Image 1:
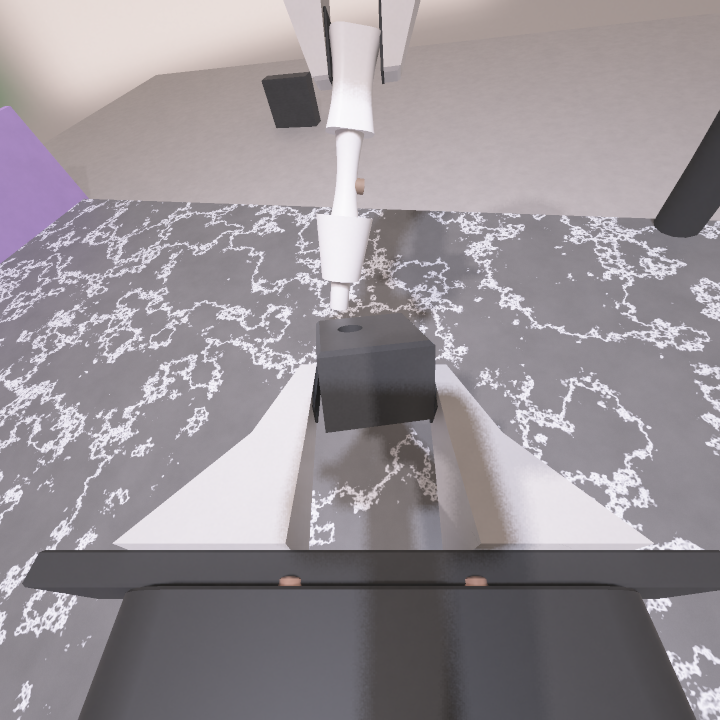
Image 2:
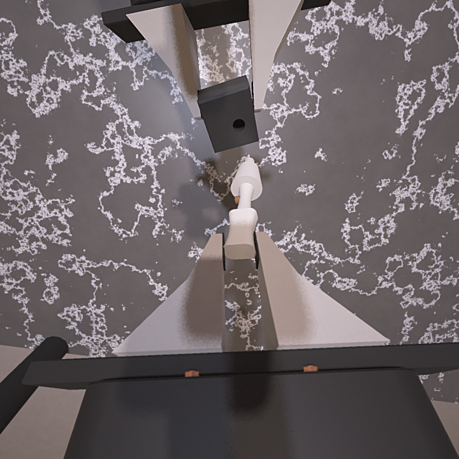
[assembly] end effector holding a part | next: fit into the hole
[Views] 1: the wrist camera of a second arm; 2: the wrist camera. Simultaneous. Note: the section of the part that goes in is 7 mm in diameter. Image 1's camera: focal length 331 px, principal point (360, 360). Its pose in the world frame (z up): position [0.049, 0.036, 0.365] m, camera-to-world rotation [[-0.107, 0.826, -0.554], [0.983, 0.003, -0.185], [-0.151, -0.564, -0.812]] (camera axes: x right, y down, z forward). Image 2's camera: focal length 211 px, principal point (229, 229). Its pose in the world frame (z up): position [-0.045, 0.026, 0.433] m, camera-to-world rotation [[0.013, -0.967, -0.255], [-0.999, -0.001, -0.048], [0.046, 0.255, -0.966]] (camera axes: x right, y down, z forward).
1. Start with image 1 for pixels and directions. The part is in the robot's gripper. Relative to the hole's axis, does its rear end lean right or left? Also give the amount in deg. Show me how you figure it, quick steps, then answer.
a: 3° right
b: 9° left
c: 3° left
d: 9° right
Tip at (339, 308)
50 mm back along its center line: (348, 157)
If it were straight, that would be at (325, 158)
The difference has a component of 22.9 px right
At about 3.07 px/mm, that's 22.9 / 3.07 = 7.5 mm
Its rear end leans asin(7.5 / 50) = 9° that way, so its tip points left
So: d

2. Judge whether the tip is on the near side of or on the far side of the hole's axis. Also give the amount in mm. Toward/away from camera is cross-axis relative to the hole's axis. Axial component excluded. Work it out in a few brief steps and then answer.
Image 1: tip at (339, 308), hole at (350, 328)
Image 2: tip at (249, 161), hole at (239, 125)
Let g be the gap along the axis, d the offset away from image 1's camera, and s the offset to the right in image 1
s ≈ -3.1 mm
In image 1 it looks 8.1 mm out along the axis: 0.96 g + 0.28 d = 8.1
In image 2 it looks 24.6 mm out along the axis: 0.38 g + 0.93 d + 0.02 s = 24.6
Solving: g = 0.8 mm, d = 26.2 mm
So: 26.2 mm to the far side

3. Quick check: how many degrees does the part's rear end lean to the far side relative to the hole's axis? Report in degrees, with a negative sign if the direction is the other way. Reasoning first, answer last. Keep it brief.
If it were straight, the part would be seen about 77° from end-on
It's seen about 75° from end-on
Its rear end leans 77 - 75 = 2° to the near side, so its tip points to the far side
So: -2
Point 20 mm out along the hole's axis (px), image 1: (344, 262)
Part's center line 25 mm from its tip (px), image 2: (247, 182)
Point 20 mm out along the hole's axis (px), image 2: (241, 139)
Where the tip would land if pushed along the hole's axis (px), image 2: (249, 161)
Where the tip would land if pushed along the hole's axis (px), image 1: (339, 309)

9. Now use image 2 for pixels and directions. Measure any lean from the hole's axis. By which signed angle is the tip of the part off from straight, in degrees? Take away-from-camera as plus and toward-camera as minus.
+2°

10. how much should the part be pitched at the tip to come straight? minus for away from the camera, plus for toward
+2°

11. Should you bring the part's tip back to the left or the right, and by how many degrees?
The left, 9°

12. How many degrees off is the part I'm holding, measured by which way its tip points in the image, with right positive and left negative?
9°
